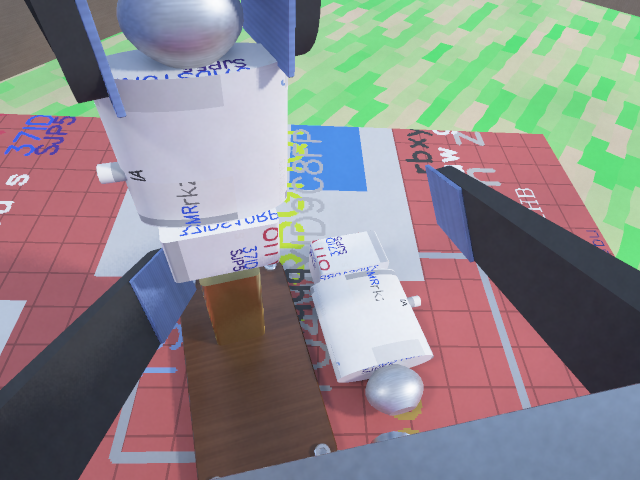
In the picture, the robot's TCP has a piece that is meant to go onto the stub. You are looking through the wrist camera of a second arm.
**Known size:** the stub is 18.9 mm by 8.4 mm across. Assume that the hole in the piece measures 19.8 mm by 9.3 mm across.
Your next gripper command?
It's lined up and straight, so push it straight on.
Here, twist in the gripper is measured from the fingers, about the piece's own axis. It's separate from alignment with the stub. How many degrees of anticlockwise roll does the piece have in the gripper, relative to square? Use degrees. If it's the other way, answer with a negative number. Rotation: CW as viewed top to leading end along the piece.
-12
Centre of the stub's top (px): (229, 270)
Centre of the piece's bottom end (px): (224, 247)
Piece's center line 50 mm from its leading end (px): (196, 96)
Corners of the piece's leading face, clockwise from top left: (169, 232), (266, 215), (280, 263), (174, 284)
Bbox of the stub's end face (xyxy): [197, 254, 261, 287]
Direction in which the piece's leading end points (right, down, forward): [-0.07, 0.63, 0.77]
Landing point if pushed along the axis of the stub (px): (228, 269)
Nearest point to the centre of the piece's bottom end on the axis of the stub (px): (224, 248)
